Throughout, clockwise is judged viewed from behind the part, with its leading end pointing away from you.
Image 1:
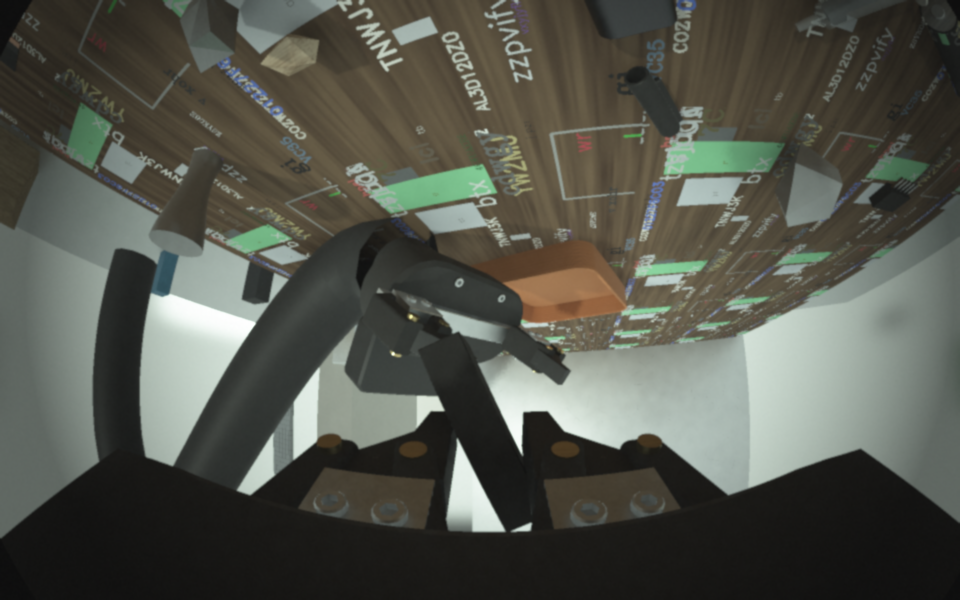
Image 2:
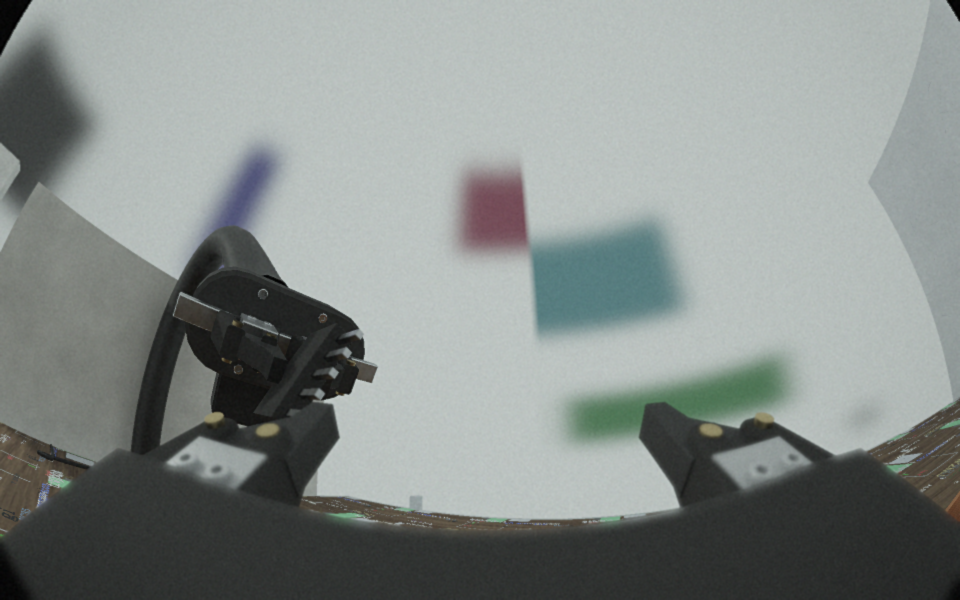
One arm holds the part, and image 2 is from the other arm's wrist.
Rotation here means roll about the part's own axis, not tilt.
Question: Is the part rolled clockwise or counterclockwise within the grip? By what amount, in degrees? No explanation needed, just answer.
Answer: Counterclockwise, 25°
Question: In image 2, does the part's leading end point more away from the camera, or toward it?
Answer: Toward
